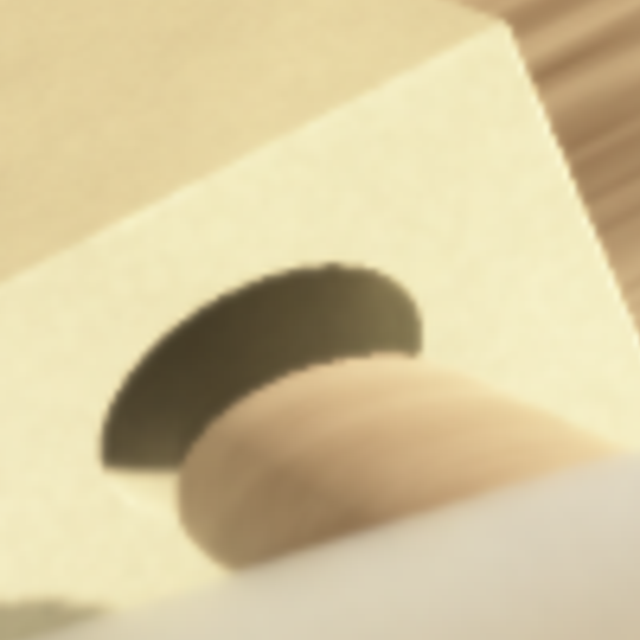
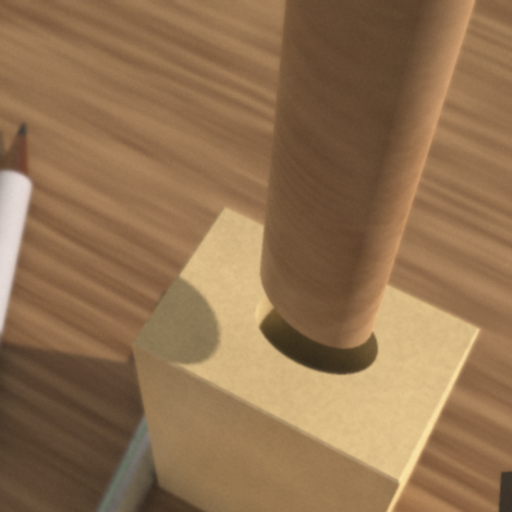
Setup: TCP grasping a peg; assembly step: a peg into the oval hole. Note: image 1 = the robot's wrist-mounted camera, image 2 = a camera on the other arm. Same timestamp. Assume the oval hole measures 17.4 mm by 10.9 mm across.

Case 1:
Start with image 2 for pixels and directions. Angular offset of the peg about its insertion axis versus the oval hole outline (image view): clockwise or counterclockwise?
clockwise

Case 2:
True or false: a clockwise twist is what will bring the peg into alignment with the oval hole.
False

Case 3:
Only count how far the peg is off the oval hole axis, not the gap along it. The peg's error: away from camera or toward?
Toward the camera.

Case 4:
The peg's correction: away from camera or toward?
Away from the camera.

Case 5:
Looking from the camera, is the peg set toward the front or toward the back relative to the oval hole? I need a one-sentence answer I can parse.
It is set toward the front.

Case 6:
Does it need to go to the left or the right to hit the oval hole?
right

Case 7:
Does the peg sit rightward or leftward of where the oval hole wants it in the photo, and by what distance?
Leftward, 0.7 mm

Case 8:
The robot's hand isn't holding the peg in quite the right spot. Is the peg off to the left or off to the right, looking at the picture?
It's off to the left.
